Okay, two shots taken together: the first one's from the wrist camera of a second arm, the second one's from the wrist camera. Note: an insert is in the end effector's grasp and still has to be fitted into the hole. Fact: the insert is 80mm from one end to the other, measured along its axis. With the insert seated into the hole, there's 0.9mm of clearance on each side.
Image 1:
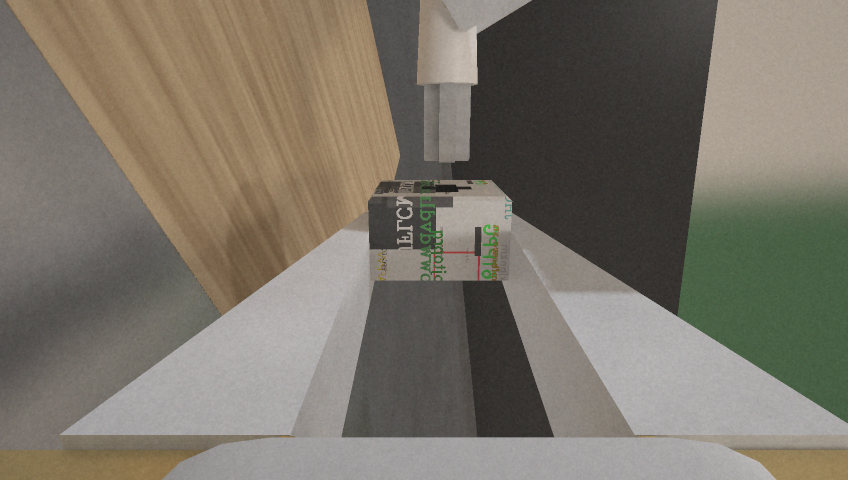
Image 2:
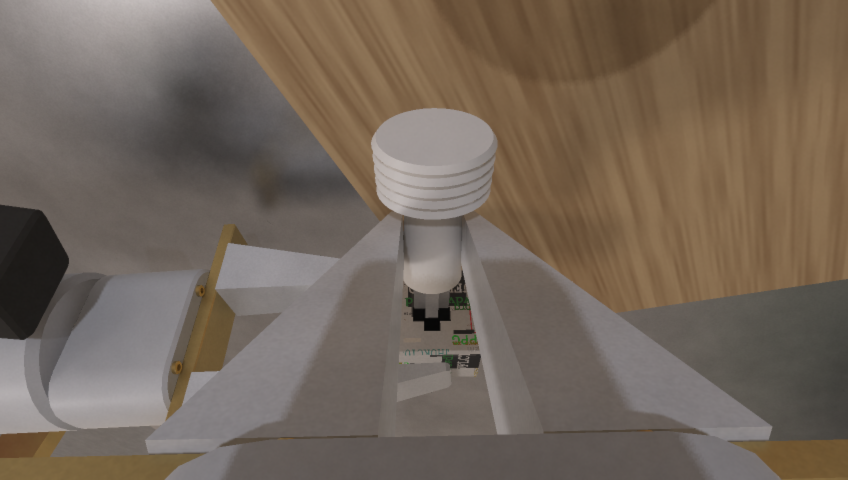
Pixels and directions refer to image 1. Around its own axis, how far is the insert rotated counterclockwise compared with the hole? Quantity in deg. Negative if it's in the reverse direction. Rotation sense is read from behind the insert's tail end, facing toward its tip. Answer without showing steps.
0
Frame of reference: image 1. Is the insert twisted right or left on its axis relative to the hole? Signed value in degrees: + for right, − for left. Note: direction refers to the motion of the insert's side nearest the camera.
0
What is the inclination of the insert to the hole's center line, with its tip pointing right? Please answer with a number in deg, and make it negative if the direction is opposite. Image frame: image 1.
0
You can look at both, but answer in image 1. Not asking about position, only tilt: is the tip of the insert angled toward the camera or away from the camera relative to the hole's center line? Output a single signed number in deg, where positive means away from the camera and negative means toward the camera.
0
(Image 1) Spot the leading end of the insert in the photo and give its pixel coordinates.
[446, 160]
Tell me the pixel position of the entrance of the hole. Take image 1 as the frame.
[446, 188]
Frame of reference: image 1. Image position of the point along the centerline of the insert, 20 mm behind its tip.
[447, 85]
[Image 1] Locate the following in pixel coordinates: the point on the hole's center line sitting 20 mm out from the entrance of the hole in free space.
[447, 115]
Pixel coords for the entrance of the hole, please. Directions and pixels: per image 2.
[431, 314]
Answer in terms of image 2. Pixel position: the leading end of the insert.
[431, 303]
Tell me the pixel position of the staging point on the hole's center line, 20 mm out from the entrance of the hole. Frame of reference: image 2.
[432, 286]
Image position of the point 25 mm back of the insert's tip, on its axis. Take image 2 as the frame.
[431, 265]
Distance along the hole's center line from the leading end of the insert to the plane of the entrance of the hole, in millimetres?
7.9 mm
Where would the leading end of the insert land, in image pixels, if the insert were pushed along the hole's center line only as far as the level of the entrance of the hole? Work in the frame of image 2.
[431, 313]
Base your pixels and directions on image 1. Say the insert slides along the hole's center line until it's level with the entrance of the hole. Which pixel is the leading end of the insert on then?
[445, 188]
